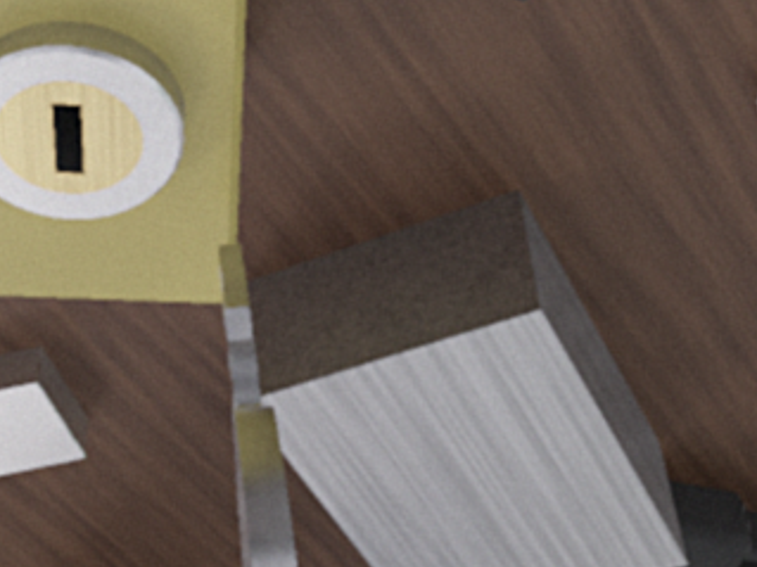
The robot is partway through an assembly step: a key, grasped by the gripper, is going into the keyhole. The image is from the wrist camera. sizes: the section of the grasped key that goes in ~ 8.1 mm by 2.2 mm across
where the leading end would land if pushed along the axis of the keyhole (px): (229, 251)
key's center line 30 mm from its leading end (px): (259, 508)
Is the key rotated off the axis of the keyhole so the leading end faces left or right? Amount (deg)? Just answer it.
left, 5.8 deg
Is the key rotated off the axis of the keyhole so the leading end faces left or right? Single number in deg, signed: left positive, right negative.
5.8
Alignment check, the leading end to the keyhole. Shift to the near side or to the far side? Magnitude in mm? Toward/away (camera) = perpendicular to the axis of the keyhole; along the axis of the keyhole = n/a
near side, 13.1 mm
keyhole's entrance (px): (68, 139)
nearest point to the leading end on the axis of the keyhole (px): (68, 140)
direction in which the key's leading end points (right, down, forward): [-0.06, -0.61, 0.79]
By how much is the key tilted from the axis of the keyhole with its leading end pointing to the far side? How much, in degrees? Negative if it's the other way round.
1.3
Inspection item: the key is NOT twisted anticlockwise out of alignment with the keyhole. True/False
False
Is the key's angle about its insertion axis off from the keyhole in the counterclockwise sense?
Yes.
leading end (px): (229, 253)
